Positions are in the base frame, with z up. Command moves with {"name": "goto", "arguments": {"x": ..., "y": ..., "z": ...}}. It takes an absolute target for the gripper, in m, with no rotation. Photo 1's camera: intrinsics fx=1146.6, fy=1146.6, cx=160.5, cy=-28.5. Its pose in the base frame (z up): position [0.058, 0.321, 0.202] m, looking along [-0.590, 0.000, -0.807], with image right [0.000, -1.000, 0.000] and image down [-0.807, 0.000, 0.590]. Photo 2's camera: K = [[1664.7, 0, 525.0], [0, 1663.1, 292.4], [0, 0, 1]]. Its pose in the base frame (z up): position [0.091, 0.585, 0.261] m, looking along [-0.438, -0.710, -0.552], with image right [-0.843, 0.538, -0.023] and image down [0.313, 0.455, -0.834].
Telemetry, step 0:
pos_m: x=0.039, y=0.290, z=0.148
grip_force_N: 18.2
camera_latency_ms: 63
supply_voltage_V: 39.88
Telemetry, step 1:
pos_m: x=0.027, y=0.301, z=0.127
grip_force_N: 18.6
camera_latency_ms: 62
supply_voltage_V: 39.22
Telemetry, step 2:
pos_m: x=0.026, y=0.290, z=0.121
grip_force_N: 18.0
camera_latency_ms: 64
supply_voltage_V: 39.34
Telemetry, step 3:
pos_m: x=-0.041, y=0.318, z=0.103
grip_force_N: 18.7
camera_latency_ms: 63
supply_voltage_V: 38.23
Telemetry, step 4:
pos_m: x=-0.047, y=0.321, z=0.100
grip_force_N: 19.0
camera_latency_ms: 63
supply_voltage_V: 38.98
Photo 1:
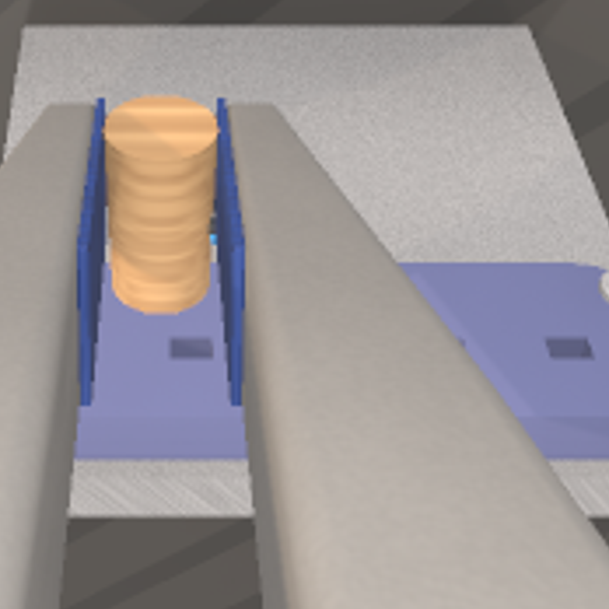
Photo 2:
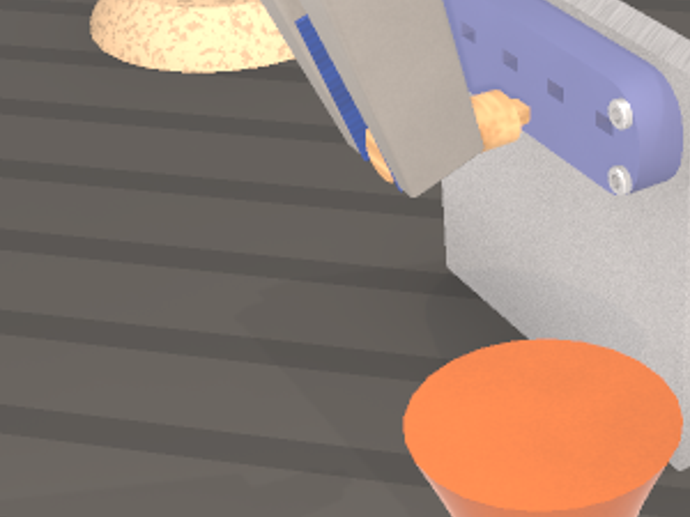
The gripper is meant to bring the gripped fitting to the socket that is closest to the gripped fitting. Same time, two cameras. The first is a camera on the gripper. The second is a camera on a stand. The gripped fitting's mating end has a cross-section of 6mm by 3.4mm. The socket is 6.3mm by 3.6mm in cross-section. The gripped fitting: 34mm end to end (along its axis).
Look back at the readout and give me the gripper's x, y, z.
x=-0.047, y=0.321, z=0.100

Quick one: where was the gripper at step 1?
x=0.027, y=0.301, z=0.127

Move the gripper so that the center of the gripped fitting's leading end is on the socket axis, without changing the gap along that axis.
{"name": "goto", "arguments": {"x": -0.047, "y": 0.317, "z": 0.099}}
